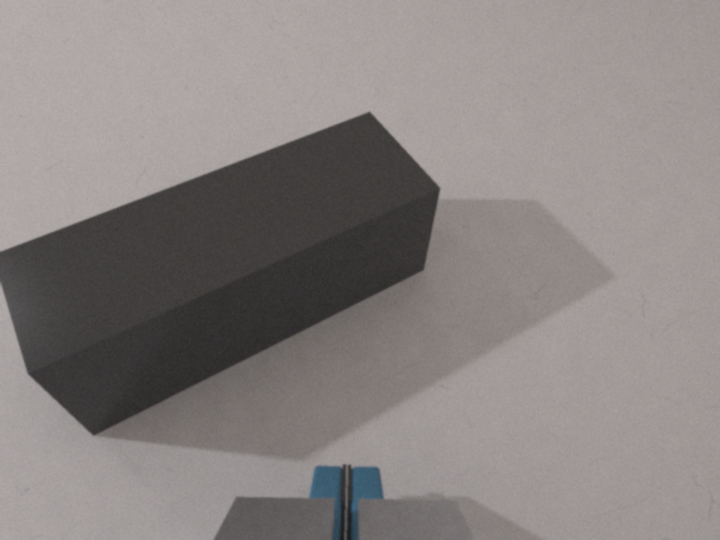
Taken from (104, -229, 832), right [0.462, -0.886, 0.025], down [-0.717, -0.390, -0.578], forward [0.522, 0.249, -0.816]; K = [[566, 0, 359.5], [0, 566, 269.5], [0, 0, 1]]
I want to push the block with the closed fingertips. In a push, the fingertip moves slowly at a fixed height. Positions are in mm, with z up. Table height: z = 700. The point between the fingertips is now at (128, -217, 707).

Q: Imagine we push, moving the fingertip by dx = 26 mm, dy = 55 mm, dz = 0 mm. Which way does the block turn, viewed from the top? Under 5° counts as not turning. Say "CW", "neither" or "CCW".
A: CW
